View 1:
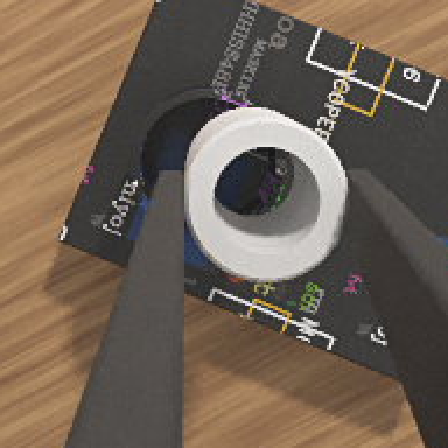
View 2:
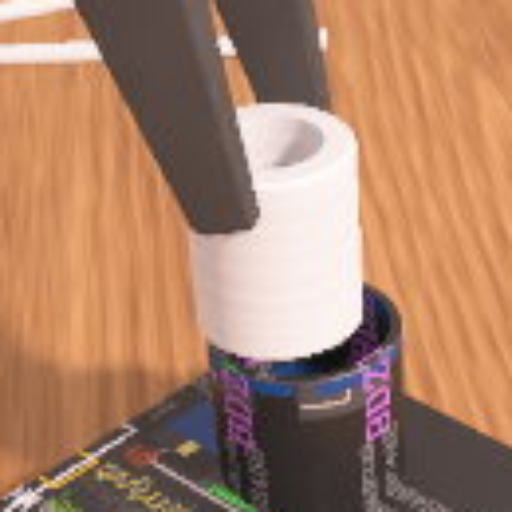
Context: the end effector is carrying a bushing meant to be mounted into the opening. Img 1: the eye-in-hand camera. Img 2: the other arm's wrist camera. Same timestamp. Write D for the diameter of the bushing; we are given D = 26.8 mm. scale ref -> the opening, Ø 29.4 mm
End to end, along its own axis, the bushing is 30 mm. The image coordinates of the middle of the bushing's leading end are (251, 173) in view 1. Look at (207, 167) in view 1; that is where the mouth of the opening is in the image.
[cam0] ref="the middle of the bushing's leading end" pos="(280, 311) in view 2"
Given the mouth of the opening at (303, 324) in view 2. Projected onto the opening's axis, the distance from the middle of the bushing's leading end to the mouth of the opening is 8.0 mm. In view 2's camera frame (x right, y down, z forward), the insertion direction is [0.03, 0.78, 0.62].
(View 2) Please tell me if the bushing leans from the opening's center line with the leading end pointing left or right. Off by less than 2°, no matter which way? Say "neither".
neither
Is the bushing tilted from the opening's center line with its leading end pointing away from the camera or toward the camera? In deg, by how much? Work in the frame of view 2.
0.0°
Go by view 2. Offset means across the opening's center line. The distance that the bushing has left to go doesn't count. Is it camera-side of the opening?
Yes.
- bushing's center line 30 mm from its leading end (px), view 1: (266, 200)
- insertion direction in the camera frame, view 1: [0.01, 0.00, 1.00]
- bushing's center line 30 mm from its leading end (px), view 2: (267, 143)
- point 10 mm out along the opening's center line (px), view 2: (300, 273)
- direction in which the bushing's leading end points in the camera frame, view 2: [0.03, 0.78, 0.62]
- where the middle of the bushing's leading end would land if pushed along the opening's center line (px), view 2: (283, 352)
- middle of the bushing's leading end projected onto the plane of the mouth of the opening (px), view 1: (248, 167)
